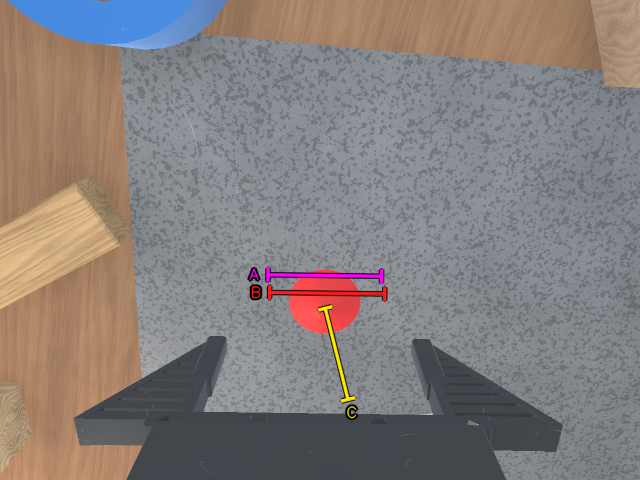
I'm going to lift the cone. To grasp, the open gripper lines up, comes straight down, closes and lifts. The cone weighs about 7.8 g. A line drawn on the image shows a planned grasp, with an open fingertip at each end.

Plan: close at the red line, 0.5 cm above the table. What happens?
It slips out of the fingers as they lift.
